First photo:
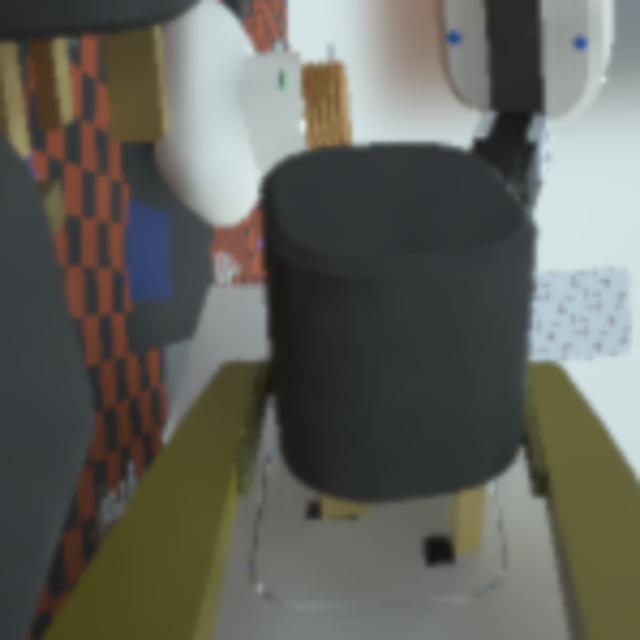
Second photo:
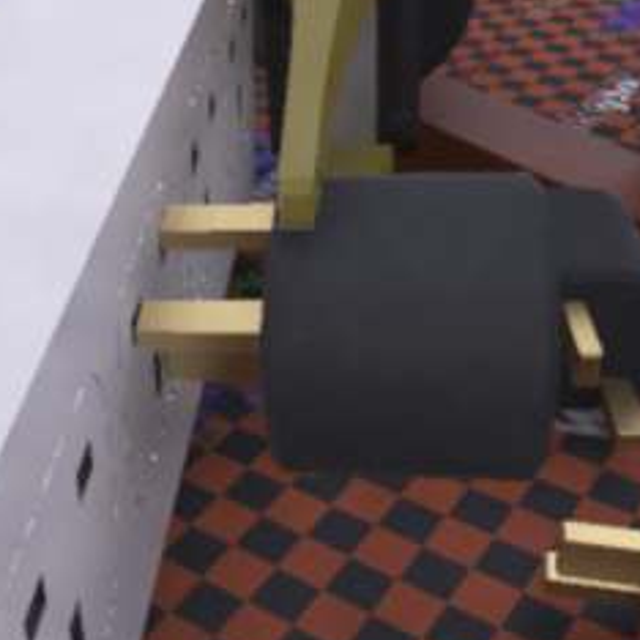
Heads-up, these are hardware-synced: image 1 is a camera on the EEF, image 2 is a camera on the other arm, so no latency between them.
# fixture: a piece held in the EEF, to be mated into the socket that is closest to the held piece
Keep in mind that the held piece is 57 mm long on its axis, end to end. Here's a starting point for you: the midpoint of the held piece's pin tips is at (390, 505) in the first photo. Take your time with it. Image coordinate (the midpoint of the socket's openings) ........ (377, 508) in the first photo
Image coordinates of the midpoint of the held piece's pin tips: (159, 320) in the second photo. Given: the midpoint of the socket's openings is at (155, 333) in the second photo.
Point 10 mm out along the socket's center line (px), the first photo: (374, 462)
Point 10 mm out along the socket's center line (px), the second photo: (218, 336)
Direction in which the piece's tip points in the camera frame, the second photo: [-0.98, -0.01, 0.19]
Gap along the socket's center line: 0.8 mm
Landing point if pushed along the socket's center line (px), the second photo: (154, 320)
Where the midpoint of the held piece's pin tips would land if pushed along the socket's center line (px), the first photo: (391, 509)

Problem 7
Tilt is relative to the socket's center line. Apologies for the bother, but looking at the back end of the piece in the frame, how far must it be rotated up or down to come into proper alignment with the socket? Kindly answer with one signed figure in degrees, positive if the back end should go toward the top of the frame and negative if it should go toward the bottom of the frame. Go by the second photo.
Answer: -2°

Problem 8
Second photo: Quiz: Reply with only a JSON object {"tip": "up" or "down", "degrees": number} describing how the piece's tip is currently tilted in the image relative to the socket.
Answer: {"tip": "down", "degrees": 2}

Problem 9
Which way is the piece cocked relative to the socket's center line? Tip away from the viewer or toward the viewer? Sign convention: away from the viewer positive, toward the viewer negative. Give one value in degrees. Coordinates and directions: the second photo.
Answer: 1

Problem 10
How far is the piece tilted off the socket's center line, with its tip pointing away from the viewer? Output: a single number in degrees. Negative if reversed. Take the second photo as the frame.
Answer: 1

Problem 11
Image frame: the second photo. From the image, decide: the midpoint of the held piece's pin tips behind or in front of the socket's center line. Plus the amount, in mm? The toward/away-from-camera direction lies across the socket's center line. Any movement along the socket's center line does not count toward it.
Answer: In front, 0.9 mm

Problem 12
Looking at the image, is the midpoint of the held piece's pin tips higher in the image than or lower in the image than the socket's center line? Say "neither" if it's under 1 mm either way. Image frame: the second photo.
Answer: Higher

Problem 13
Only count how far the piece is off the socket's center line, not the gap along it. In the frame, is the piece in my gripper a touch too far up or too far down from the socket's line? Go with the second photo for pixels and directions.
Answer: up

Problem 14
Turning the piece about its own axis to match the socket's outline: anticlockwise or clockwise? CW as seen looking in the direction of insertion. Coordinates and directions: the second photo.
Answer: Clockwise
